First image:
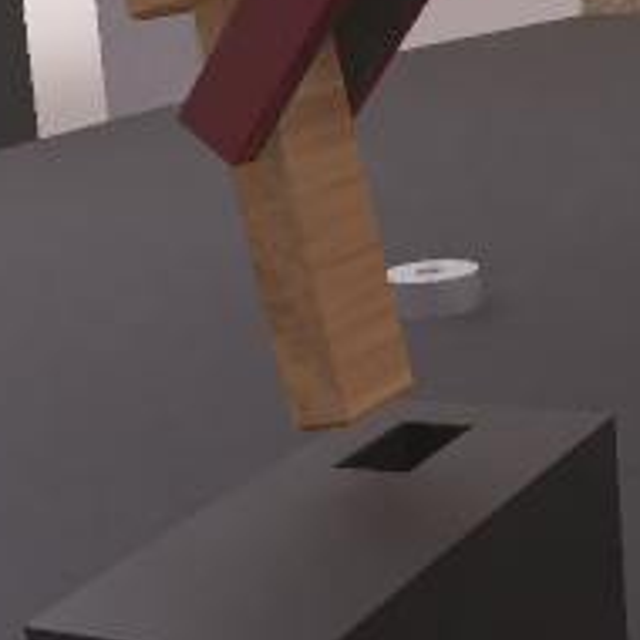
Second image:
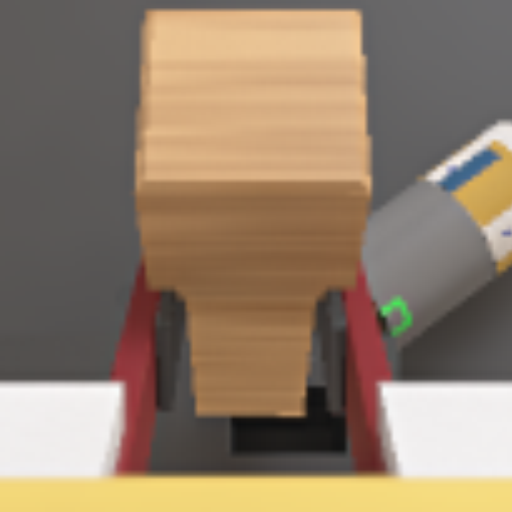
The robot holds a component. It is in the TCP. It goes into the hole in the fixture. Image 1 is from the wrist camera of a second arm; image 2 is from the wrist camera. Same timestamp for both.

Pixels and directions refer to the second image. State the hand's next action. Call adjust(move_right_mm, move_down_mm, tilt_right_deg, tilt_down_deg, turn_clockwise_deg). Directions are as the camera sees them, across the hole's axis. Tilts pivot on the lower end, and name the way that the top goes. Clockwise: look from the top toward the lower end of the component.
adjust(6.1, 3.0, 0, 9, 0)
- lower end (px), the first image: (356, 411)
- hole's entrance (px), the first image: (404, 445)
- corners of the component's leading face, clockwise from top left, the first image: (306, 431), (364, 397), (404, 392), (348, 426)
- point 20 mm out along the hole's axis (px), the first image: (390, 300)
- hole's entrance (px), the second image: (287, 419)
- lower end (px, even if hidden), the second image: (249, 391)
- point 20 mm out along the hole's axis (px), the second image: (291, 391)
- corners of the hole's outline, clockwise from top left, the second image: (229, 386), (344, 386), (346, 453), (228, 453)
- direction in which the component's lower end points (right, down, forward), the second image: [0.00, 0.53, 0.85]
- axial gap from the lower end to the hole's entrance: 6.6 mm
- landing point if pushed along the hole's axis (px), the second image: (249, 400)
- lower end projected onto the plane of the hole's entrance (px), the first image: (362, 459)
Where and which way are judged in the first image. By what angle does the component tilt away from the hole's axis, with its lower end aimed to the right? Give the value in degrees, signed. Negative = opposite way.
8
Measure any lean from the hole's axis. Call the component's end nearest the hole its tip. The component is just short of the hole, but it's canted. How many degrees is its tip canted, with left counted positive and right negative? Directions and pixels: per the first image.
-8°
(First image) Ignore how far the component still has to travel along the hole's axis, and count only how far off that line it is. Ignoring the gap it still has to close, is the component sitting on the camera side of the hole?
Yes
